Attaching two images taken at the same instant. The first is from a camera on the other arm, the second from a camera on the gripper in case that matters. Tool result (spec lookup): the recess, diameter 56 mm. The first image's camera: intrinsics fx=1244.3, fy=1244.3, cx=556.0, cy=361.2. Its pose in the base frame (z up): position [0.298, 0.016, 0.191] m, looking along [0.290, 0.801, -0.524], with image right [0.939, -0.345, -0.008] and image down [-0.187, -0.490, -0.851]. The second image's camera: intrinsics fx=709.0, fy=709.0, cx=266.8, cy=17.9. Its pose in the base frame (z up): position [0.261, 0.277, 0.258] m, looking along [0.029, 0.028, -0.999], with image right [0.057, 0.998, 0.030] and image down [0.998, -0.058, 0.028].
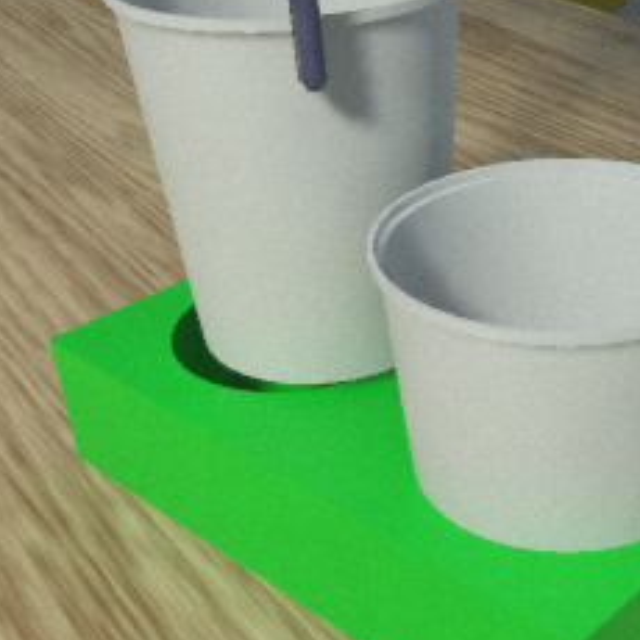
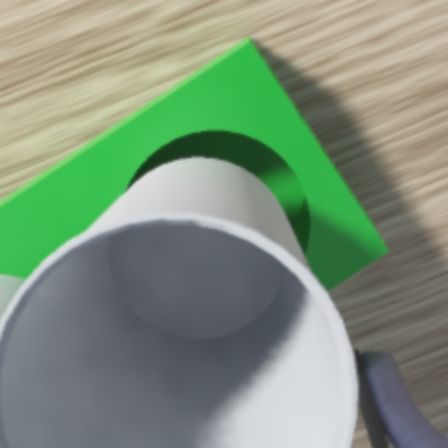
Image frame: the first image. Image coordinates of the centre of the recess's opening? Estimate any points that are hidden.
(299, 324)
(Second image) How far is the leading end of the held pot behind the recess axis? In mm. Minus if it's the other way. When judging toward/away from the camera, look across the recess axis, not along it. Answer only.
6.8
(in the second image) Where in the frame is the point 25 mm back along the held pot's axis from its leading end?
(192, 284)
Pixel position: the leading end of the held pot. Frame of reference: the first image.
(328, 319)
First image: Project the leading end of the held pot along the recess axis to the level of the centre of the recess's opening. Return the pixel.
(329, 329)
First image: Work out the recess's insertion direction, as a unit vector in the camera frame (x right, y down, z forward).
[0.01, 0.85, 0.52]
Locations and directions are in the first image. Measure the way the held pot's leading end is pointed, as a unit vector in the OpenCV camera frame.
[0.01, 0.85, 0.52]
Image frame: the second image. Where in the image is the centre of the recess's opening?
(214, 225)
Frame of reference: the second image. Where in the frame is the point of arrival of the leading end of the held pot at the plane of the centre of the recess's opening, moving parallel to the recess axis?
(199, 246)
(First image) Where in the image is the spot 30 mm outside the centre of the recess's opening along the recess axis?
(283, 201)
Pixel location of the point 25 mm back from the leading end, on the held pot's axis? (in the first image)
(316, 215)
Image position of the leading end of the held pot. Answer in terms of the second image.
(199, 249)
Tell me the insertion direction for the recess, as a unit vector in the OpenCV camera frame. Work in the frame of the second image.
[-0.03, -0.03, 1.00]
